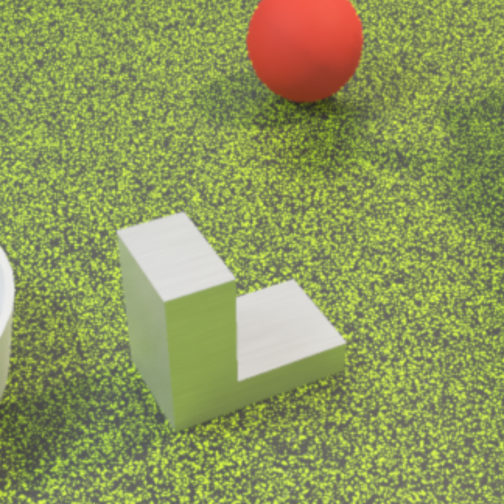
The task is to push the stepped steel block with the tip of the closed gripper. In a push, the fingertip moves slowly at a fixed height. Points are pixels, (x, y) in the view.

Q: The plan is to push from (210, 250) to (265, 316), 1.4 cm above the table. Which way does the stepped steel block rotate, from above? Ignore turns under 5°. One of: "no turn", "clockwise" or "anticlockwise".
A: clockwise
